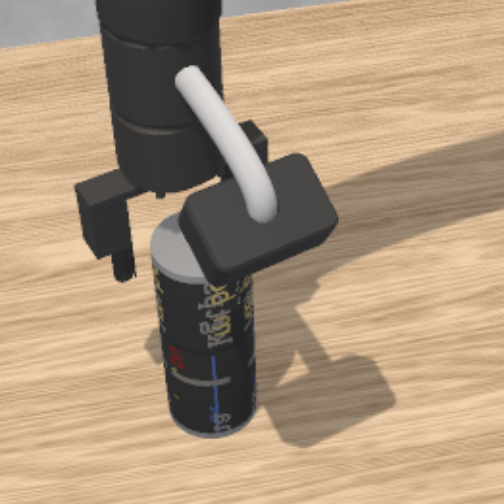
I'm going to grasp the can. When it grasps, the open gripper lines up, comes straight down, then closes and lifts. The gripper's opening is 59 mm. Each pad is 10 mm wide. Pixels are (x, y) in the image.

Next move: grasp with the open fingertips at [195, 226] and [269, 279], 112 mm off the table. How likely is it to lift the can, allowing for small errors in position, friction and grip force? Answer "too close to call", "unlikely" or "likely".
too close to call
